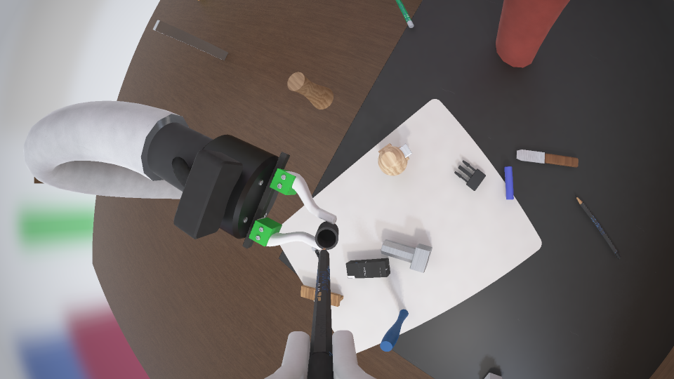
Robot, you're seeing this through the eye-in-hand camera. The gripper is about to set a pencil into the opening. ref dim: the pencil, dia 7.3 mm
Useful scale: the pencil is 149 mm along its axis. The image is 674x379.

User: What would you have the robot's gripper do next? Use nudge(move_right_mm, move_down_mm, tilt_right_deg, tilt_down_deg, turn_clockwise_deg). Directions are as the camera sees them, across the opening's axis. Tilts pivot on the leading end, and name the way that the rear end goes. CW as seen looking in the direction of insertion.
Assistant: nudge(1.7, -6.9, -3, 0, 0)
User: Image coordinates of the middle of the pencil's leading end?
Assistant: (324, 247)
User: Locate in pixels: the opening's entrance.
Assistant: (326, 238)
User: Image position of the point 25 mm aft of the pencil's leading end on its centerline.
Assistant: (324, 257)
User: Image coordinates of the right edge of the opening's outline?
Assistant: (336, 238)
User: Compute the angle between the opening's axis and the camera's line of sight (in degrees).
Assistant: 14
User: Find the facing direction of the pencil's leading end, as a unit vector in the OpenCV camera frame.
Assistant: [-0.03, -0.06, 1.00]
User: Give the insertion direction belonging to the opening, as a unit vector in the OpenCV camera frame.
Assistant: [0.02, -0.06, 1.00]
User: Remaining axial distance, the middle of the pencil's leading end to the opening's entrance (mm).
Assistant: Hard to tell from nearly end-on: about 0 to 20 mm. A look from the side would help.
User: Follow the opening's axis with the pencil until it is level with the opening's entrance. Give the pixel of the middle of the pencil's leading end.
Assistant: (324, 247)
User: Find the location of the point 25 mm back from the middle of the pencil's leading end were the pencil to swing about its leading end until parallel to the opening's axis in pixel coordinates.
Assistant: (322, 257)
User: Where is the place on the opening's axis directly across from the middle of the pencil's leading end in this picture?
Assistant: (326, 239)
